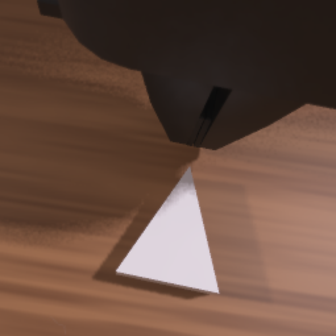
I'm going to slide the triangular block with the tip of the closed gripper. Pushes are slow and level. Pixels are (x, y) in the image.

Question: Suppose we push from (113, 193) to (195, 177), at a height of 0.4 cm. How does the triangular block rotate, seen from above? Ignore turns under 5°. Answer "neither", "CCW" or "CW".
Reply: CW
